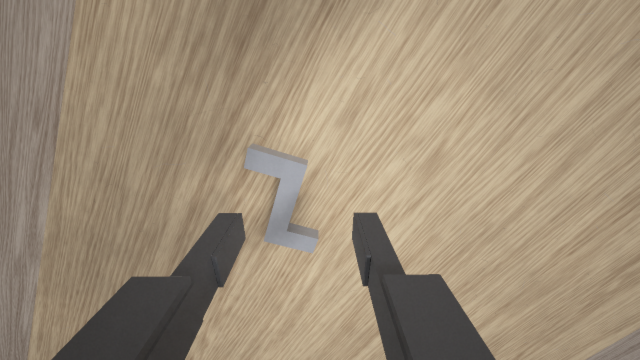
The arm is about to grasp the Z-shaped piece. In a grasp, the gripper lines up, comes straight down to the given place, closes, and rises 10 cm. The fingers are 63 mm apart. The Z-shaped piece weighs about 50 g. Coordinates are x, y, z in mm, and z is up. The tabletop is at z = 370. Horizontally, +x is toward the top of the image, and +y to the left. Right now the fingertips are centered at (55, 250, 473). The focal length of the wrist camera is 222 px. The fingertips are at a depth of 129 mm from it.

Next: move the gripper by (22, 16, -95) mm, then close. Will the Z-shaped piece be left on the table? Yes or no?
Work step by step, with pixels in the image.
Open fingertips: (254, 146) and (322, 146)
Their height above the table: 8 mm
Way in: a finger hits the Z-shaped piece at (252, 153).
Answer: Yes
